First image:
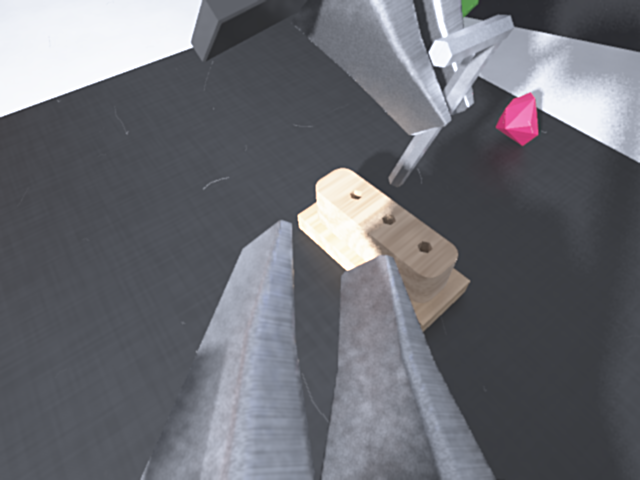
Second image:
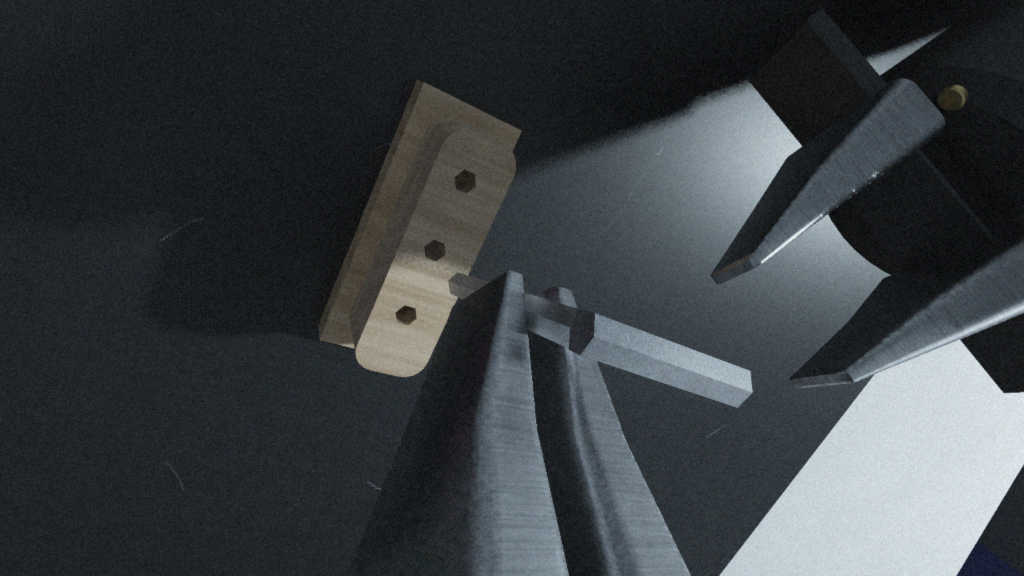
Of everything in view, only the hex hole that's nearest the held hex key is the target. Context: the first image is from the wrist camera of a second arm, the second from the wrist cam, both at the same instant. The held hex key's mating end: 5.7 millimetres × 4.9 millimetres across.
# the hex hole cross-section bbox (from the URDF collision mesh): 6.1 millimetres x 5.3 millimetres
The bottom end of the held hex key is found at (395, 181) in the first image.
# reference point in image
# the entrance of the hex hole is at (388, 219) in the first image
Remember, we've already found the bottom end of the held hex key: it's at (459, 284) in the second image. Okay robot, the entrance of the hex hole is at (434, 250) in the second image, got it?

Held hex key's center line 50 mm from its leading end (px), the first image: (470, 67)
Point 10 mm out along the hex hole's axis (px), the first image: (391, 203)
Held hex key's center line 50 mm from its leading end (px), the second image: (560, 323)
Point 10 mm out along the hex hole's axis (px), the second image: (444, 265)
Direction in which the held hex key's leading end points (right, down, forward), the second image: [-0.36, -0.09, 0.93]
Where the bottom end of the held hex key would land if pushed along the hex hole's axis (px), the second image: (436, 249)
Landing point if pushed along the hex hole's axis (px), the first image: (389, 220)
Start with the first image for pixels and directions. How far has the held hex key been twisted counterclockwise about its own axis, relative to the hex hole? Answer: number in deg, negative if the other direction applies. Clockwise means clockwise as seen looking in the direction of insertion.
-1
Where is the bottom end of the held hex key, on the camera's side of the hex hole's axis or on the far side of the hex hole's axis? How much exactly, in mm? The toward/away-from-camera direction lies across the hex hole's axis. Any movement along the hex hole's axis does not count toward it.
Camera's side, 1 mm
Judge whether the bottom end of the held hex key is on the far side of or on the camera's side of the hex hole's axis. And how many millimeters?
Camera's side, 1 mm
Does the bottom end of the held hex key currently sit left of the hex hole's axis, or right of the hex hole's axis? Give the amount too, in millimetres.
0 mm
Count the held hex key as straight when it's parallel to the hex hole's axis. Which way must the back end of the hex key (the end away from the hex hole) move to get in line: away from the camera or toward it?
Away from the camera
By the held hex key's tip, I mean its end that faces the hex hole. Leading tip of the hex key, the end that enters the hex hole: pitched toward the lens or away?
Away
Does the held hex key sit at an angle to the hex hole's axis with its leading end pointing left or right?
Left
